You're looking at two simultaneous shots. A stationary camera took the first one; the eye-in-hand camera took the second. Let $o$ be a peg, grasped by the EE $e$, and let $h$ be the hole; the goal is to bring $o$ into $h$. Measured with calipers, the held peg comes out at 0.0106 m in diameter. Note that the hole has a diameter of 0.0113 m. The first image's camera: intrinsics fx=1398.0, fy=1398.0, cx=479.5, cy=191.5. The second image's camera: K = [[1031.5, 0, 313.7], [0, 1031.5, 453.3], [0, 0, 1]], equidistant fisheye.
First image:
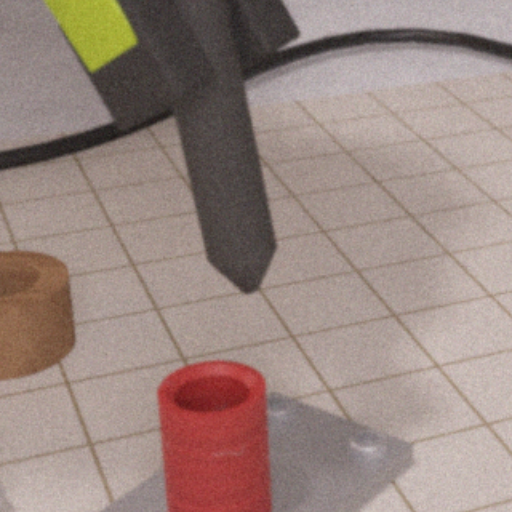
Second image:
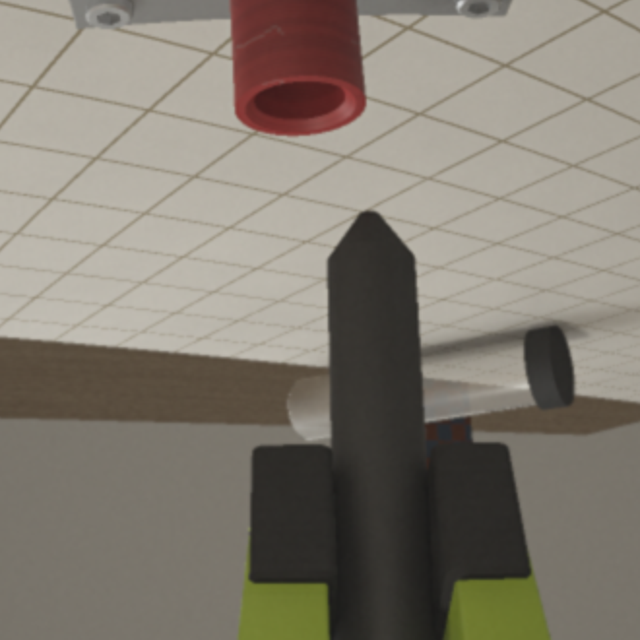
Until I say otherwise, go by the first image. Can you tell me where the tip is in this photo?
x=250, y=290
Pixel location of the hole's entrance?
x=211, y=387
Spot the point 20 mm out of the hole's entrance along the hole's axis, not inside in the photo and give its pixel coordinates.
x=203, y=270
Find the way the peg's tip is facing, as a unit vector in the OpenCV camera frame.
[0.13, 0.92, 0.38]
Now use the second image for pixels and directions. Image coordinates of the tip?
x=369, y=215
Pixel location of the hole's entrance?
x=300, y=107
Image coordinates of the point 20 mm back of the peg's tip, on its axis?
x=375, y=368
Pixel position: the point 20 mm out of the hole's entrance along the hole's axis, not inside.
x=311, y=259
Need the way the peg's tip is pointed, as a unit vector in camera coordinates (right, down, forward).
[-0.02, -0.96, 0.28]
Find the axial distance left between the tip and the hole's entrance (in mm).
14.0
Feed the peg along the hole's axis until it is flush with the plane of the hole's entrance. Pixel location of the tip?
x=360, y=113
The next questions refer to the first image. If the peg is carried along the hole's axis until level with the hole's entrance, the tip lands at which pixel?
x=254, y=370
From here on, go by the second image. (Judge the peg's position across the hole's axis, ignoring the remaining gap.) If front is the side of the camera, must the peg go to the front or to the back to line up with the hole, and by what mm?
To the front, 2.9 mm.
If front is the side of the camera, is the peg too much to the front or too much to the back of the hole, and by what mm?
Too much to the back, 2.9 mm.
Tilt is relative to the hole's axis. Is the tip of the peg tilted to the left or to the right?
The tip is tilted to the right.
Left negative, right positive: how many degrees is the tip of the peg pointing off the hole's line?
2.4°
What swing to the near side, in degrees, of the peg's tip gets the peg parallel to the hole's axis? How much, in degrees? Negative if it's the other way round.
8.4
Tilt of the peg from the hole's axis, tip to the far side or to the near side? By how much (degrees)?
8.4° to the far side
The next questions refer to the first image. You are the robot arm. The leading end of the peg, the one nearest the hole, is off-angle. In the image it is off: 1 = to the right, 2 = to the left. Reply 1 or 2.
1
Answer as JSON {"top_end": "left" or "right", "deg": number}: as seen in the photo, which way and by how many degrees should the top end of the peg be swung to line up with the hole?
{"top_end": "right", "deg": 8.2}
